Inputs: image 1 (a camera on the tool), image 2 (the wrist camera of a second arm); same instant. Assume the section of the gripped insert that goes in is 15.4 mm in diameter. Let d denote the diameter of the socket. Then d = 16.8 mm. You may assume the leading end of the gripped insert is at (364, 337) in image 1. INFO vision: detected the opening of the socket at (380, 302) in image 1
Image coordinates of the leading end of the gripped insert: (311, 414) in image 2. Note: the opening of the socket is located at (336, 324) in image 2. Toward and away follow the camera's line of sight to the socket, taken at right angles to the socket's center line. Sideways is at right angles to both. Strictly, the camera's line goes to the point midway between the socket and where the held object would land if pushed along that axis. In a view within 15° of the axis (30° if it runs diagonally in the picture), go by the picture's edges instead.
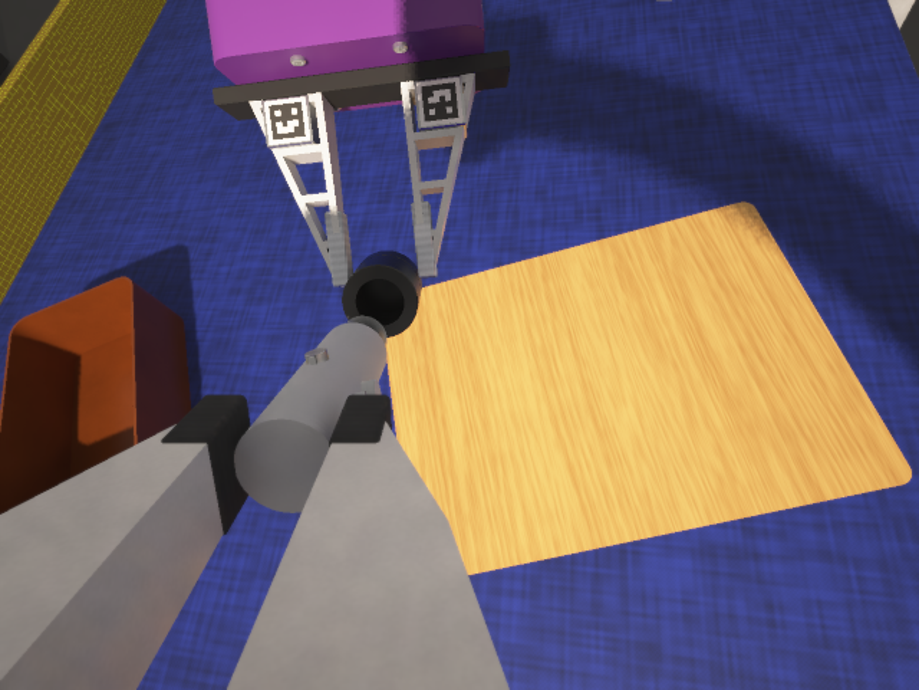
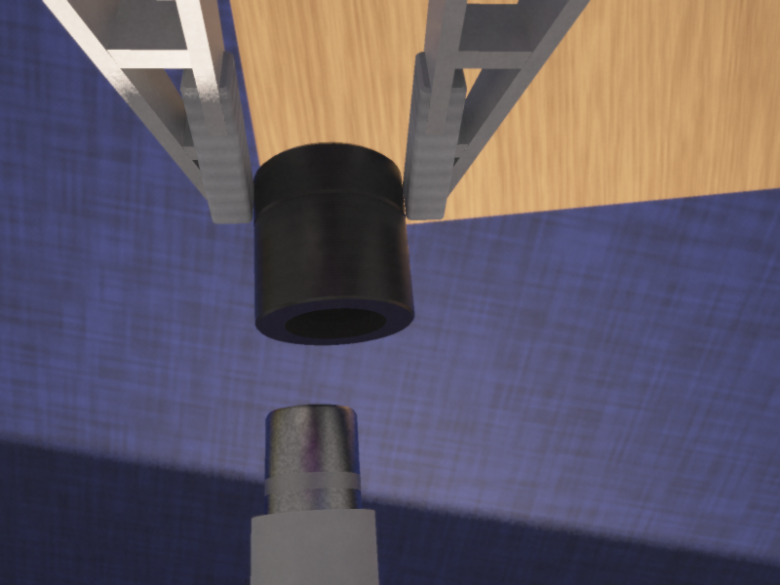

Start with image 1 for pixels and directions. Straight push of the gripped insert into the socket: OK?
No. Swing the gripped insert's back end 2 degrees right, pivoting on its leading end. Shift the gripped insert 9.1 mm towards the camera. Then guide it straight in.
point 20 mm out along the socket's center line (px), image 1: (371, 320)
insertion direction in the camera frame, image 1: [0.00, -0.35, 0.94]
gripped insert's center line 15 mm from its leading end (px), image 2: (313, 507)
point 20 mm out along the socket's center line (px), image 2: (342, 447)
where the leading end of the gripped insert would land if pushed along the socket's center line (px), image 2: (308, 339)
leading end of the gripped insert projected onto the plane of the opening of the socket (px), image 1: (369, 325)
